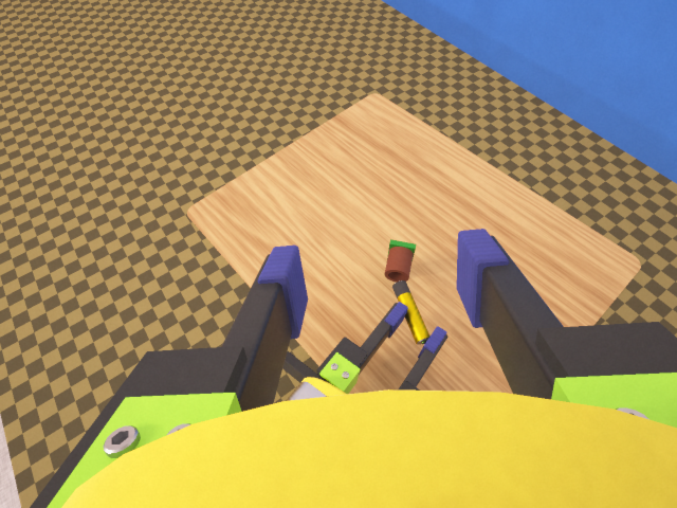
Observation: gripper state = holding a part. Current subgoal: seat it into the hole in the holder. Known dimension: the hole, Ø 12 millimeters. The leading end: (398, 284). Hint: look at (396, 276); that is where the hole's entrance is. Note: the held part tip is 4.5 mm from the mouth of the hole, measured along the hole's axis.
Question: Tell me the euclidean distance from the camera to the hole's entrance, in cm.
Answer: 27.3 cm
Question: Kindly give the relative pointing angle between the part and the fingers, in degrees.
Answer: 54 degrees
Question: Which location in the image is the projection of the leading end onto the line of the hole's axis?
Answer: (395, 281)
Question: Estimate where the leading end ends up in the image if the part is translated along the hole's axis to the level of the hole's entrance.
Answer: (399, 278)
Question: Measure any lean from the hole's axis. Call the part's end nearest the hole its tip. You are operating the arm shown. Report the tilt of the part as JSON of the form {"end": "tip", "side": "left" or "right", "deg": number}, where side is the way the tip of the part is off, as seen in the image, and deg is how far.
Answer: {"end": "tip", "side": "left", "deg": 31}
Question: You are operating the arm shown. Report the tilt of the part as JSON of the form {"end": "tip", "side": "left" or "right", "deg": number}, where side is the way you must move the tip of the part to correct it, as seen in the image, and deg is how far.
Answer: {"end": "tip", "side": "right", "deg": 31}
